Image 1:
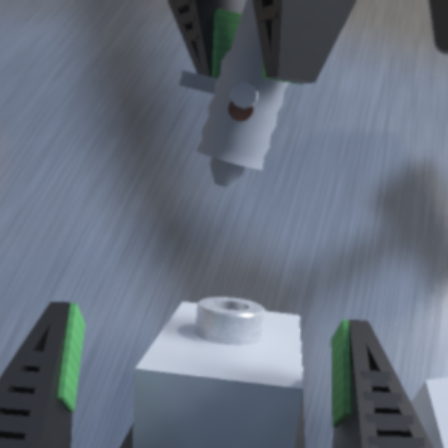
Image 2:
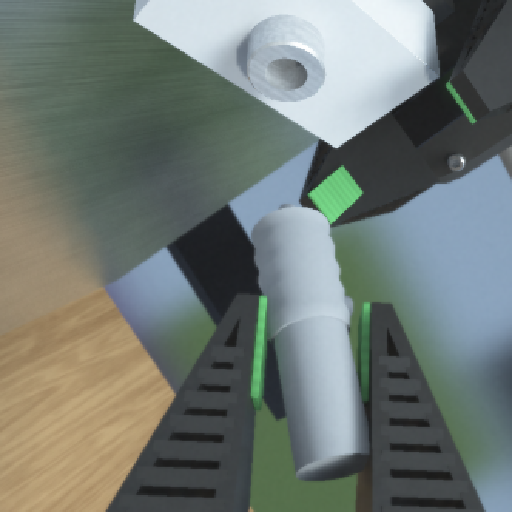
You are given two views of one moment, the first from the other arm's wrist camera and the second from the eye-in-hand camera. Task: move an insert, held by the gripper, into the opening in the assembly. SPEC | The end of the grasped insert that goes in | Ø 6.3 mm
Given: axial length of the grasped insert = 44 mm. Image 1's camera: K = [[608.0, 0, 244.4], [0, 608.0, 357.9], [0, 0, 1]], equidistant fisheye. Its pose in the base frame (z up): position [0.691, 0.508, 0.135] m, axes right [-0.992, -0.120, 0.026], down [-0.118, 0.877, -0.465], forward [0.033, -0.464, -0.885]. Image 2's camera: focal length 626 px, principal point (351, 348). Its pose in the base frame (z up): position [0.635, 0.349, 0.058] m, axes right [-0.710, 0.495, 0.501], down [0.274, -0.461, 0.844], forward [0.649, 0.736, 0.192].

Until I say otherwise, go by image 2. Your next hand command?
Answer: Swing the insert's tail end 9° left and 6° farther from the camera, pivoting on its leading end. Shift the insert 5.0 mm closer to the camera. Then slide it straight in.
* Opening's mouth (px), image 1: (231, 305)
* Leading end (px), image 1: (221, 185)
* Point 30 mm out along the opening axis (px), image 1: (246, 152)
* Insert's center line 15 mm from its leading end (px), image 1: (244, 108)
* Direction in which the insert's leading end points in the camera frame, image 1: [-0.28, 0.88, 0.38]
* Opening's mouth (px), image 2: (286, 74)
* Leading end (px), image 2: (286, 208)
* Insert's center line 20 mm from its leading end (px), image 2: (306, 312)
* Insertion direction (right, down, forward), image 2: [-0.03, -0.93, 0.36]
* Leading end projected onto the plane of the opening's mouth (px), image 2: (287, 96)
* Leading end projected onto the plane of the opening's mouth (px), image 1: (210, 307)
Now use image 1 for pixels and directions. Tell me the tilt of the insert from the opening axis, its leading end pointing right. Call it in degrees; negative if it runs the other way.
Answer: -10
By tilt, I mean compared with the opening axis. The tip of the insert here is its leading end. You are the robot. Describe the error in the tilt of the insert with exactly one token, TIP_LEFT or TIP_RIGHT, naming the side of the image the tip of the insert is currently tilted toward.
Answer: TIP_LEFT
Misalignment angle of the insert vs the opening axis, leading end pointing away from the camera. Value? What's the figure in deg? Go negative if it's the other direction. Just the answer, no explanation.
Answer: 4
